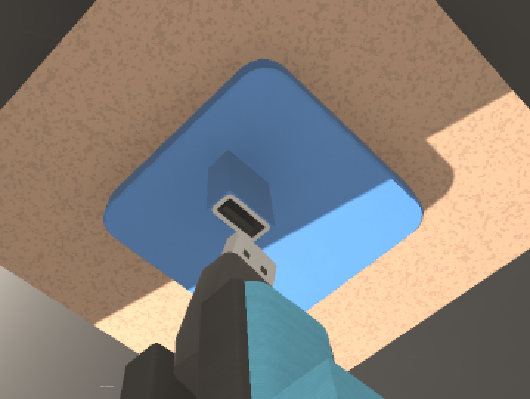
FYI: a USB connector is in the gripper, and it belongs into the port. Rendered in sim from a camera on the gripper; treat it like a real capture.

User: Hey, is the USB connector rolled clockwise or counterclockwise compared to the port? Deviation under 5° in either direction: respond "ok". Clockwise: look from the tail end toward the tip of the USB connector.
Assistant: ok
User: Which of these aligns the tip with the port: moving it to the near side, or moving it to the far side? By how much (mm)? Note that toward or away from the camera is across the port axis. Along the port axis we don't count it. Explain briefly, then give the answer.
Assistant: Tip at [252, 251], port at [241, 218]
Gap along the axis ≈ 9.4 mm
Pushed straight in, it lands at [250, 226]
Its miss has a component of 8.0 px to the far side
Scale that way ≈ 3.4 px/mm
Offset = 8.0 / 3.4 = 2.4 mm
Answer: near side, 2.4 mm
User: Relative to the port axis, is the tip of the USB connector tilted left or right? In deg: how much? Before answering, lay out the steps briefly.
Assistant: Tip at [252, 251]
10 mm back along its center line: [244, 280]
If it were straight, that would be at [254, 284]
The difference has a component of 10.0 px left
At about 4.81 px/mm, that's 10.0 / 4.81 = 2.1 mm
Its tail end leans asin(2.1 / 10) = 12° that way, so its tip points right
Answer: right, 12°
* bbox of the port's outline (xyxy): [216, 197, 265, 238]
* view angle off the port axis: 37°
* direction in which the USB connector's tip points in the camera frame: [0.20, -0.33, 0.92]
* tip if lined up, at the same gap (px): [242, 244]
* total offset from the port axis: 3.1 mm
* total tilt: 13°
